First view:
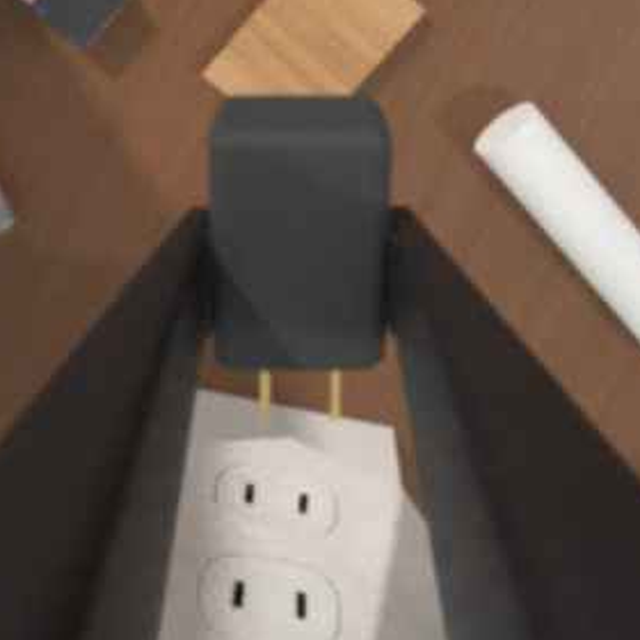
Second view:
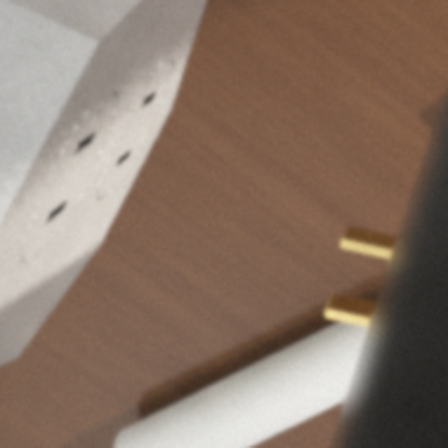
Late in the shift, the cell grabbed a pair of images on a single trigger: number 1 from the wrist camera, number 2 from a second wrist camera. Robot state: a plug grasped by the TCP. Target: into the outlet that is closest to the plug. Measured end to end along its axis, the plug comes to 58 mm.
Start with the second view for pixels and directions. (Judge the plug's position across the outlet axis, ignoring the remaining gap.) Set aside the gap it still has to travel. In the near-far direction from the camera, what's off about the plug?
It's too near the camera.
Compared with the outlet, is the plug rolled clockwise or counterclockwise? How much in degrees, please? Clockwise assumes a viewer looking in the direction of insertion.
counterclockwise, 2°
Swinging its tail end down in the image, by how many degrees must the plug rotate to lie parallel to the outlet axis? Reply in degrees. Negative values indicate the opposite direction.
11
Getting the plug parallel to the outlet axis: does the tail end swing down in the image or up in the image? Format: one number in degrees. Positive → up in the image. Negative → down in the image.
-11
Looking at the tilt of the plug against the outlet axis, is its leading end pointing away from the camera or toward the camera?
away
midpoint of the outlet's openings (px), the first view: [270, 599]
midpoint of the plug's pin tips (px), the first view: [299, 413]
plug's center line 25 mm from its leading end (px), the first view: [299, 292]
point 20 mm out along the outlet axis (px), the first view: [292, 515]
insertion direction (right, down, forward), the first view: [-0.24, 0.94, 0.25]
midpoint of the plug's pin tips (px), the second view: [335, 270]
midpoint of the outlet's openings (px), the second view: [71, 177]
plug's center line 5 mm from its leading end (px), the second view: [365, 277]
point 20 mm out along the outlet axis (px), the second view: [194, 229]
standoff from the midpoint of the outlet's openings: 42.9 mm
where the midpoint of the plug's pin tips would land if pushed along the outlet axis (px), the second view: [76, 158]
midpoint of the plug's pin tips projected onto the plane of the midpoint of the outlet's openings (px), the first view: [251, 600]
